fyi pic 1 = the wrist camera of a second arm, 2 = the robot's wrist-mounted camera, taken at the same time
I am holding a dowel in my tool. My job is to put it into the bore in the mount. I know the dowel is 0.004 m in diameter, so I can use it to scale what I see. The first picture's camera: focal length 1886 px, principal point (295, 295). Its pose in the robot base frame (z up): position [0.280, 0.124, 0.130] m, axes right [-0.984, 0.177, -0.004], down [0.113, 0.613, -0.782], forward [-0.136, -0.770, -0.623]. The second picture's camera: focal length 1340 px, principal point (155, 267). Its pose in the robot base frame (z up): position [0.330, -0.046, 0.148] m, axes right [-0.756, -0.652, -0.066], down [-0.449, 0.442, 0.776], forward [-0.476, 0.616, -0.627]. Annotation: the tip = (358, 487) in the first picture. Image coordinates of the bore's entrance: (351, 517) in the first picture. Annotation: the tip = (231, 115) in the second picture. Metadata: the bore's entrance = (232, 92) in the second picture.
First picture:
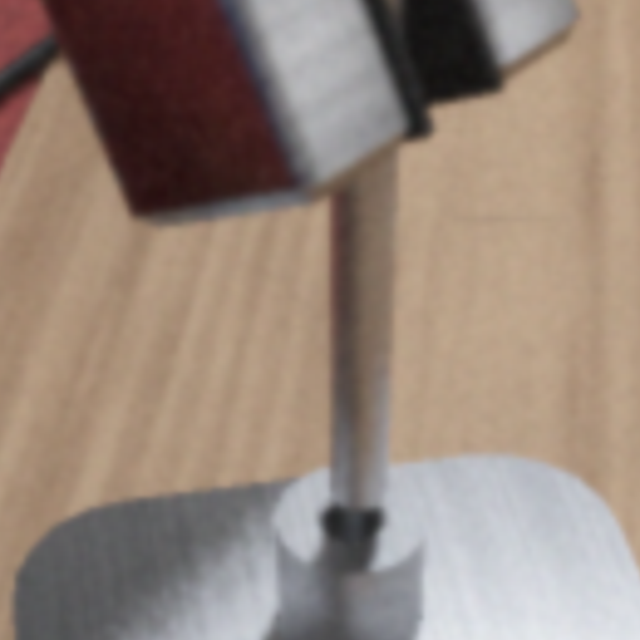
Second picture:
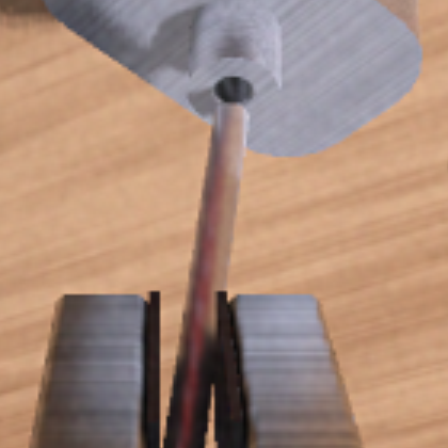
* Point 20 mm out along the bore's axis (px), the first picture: (356, 291)
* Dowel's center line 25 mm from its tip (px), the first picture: (363, 210)
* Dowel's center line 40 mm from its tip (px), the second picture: (187, 425)
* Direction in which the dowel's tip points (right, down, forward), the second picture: [0.14, -0.80, 0.58]
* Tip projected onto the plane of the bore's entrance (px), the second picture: (232, 95)
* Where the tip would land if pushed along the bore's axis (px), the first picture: (357, 521)
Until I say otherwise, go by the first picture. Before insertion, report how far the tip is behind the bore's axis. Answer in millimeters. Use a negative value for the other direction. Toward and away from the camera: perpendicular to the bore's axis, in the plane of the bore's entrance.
-0.4
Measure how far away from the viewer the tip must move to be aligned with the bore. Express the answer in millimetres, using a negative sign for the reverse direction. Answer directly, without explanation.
0.4
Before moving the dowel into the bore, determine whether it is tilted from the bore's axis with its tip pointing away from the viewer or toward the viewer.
Away
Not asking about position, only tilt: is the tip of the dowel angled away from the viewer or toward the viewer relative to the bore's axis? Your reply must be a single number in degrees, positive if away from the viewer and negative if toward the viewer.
5
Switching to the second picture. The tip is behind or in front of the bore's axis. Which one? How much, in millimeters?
Behind, 0.6 mm
